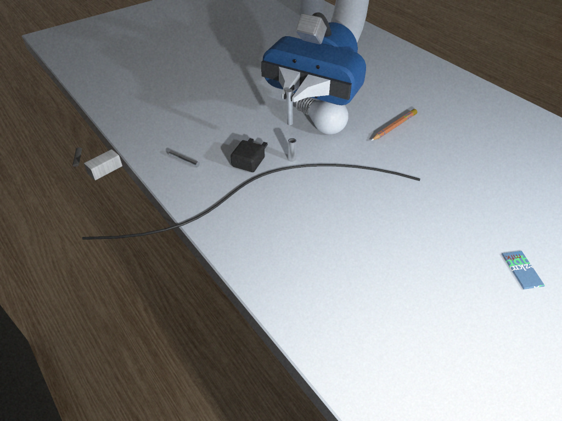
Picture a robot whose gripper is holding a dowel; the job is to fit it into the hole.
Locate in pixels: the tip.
(289, 123)
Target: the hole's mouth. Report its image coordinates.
(292, 140)
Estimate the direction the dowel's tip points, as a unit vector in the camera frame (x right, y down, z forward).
[0.03, 0.71, 0.70]
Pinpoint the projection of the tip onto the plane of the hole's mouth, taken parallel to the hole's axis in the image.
(289, 138)
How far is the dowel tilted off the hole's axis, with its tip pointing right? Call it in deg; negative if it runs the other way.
2
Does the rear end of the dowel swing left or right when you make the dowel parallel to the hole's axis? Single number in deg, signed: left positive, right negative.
-2
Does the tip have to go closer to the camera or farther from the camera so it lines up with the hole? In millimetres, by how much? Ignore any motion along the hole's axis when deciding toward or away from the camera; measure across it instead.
Can't tell exactly from this view: probably between 8 mm closer and 2 mm farther. I'd look again from closer, or from another side.
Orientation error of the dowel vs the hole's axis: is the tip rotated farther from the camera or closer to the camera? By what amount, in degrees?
1° closer
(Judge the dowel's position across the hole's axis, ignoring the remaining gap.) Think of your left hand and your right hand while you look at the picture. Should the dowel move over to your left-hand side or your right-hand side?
It should move over to the right-hand side.
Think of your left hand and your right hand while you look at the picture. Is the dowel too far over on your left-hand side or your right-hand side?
It's too far over on the left-hand side.
